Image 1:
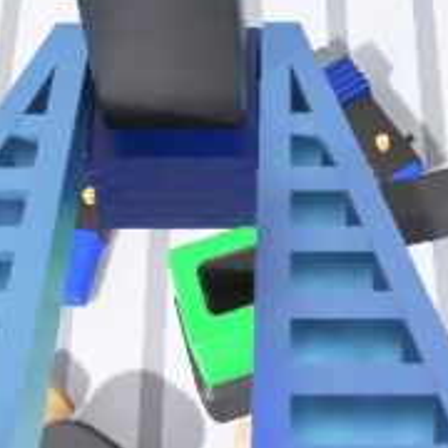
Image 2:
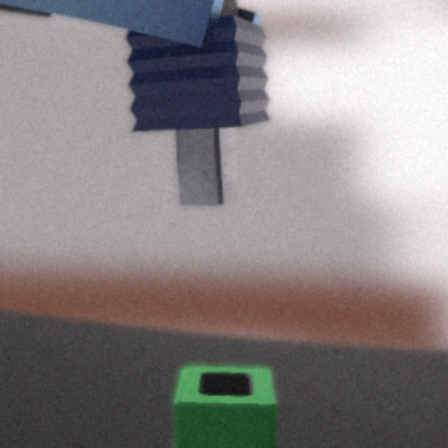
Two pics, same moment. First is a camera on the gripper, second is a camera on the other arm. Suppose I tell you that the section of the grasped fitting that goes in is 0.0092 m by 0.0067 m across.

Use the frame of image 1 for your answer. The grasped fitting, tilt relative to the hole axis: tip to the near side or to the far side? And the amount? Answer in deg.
5° to the far side

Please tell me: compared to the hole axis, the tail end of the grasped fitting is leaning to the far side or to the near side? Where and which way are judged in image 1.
Near side

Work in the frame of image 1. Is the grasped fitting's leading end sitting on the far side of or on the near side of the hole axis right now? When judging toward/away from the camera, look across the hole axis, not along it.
Near side

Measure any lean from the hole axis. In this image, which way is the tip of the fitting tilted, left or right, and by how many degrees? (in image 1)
Left, 5 degrees

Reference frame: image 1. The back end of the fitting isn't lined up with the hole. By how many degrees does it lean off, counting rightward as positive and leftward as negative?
+5°

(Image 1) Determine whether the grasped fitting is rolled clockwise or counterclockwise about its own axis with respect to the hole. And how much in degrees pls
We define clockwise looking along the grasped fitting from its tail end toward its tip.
16° clockwise
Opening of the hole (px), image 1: (240, 278)
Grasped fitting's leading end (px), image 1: (191, 203)
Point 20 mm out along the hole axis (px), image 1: (215, 205)
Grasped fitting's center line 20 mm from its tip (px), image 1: (180, 119)
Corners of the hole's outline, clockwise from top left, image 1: (197, 265), (269, 241), (284, 291), (211, 315)
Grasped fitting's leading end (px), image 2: (210, 200)
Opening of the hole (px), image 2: (226, 383)
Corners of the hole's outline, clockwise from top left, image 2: (203, 372), (249, 373), (251, 395), (200, 394)
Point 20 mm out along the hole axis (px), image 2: (229, 254)
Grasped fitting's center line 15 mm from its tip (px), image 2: (203, 100)
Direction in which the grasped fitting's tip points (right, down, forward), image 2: [0.06, 0.98, 0.18]
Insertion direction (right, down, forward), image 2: [-0.02, 1.00, 0.08]
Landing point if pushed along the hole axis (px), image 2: (206, 377)
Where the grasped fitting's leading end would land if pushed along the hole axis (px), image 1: (228, 305)

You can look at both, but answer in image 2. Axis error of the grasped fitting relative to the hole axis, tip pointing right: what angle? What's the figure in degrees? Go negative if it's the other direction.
5

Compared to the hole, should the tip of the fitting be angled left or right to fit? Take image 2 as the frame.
Left.
